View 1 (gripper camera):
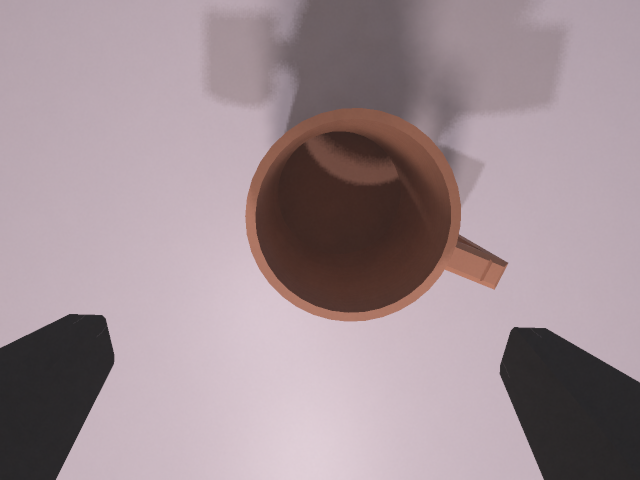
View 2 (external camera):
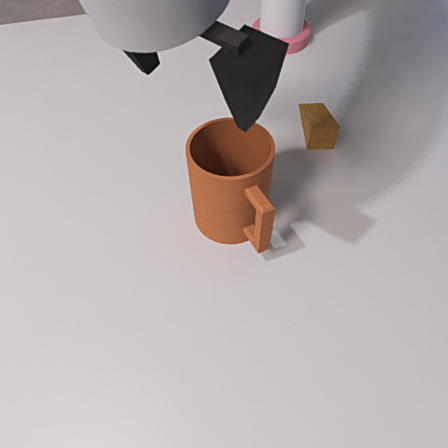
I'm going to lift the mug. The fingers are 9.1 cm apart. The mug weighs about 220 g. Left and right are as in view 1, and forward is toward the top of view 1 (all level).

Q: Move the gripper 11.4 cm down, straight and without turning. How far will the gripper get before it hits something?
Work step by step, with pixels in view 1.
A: Path of the gripper's tip: (309, 343) to (312, 240)
Height above the table: 14.9 cm to 3.5 cm
After 5.5 cm, a finger hits the mug at (437, 277).
Answer: About 5.5 cm

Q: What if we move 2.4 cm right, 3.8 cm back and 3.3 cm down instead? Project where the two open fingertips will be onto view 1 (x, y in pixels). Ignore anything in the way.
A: (244, 401) and (522, 409)

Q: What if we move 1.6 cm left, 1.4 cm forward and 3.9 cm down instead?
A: (112, 242) and (403, 251)

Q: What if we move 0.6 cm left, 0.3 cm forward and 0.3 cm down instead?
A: (88, 318) and (472, 329)

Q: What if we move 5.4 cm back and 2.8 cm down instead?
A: (169, 456) and (451, 463)

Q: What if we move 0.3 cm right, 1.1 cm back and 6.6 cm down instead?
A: (202, 291) and (436, 298)

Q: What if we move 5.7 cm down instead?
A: (185, 268) and (436, 276)

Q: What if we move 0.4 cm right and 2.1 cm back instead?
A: (135, 418) and (513, 428)
